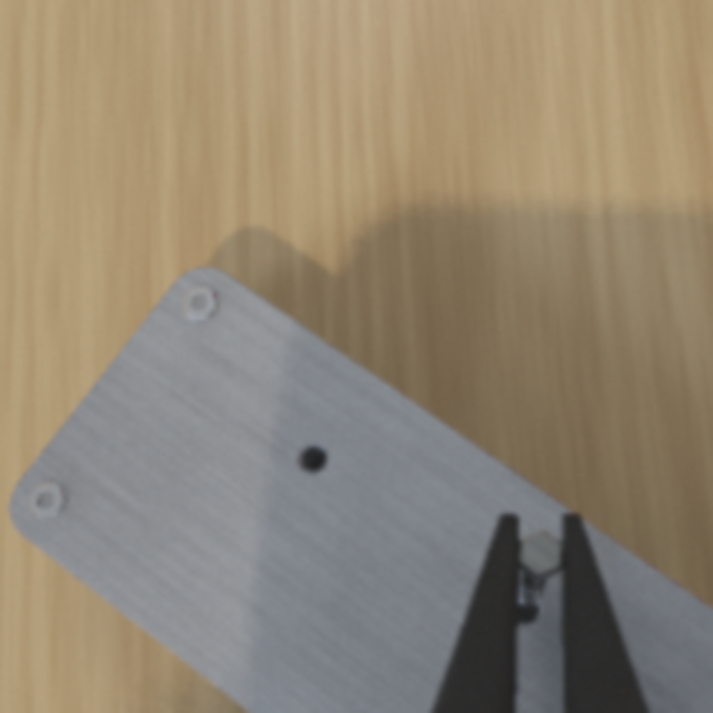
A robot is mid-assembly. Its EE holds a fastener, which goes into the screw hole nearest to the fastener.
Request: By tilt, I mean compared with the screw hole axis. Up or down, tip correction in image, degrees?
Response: Up 6°

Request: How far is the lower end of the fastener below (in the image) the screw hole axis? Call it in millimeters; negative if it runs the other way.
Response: -2

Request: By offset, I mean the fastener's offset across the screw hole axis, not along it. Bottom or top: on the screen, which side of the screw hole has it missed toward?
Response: top

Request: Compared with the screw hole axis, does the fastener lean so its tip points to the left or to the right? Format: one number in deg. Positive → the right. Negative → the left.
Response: -9

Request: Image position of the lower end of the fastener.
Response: (529, 593)

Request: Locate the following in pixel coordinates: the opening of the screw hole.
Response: (525, 609)

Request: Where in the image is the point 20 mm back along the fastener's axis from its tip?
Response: (540, 554)

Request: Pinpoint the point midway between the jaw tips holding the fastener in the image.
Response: (540, 551)

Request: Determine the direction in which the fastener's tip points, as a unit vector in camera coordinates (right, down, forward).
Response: [-0.07, 0.40, 0.91]

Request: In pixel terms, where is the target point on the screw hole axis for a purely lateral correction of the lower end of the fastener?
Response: (522, 606)

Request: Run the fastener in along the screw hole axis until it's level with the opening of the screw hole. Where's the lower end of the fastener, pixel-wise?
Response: (532, 597)
